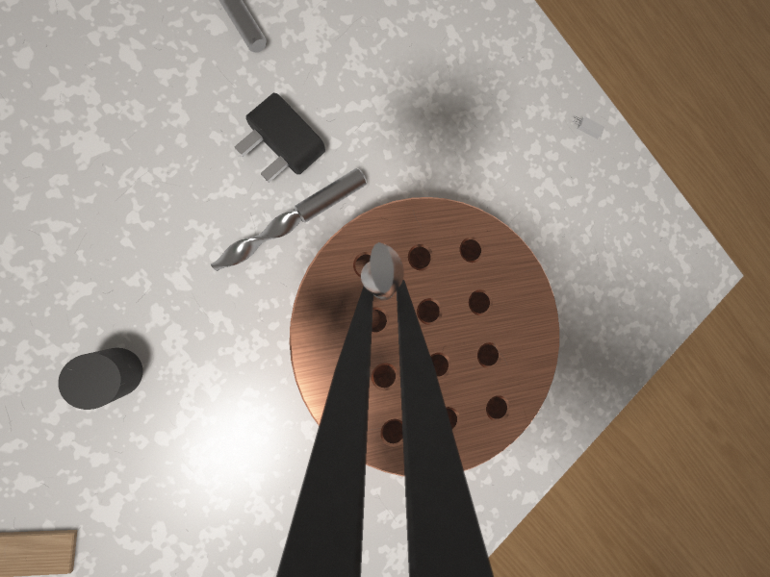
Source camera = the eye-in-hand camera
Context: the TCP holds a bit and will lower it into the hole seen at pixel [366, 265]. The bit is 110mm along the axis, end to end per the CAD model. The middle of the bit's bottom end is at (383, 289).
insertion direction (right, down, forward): [-0.16, 0.04, 0.99]
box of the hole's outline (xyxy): [355, 254, 378, 276]
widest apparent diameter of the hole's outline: 23 px
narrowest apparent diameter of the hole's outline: 22 px
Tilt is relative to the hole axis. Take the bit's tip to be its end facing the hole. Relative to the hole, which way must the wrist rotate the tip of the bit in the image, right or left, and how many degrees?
Left, 9 degrees
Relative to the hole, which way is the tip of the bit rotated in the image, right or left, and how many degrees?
Right, 9 degrees
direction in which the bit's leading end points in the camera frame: [0.00, 0.05, 1.00]
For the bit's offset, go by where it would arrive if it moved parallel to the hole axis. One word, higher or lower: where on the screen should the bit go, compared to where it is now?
higher
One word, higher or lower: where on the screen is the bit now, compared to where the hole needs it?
lower
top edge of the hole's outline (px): (366, 254)
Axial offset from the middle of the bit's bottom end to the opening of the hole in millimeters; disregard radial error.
Hard to tell from nearly end-on: probably 0 to 12 mm. A side view would settle it.
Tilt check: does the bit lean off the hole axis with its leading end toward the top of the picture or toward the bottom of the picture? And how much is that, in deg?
down, 1°
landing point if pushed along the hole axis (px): (381, 289)
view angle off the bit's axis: 3°
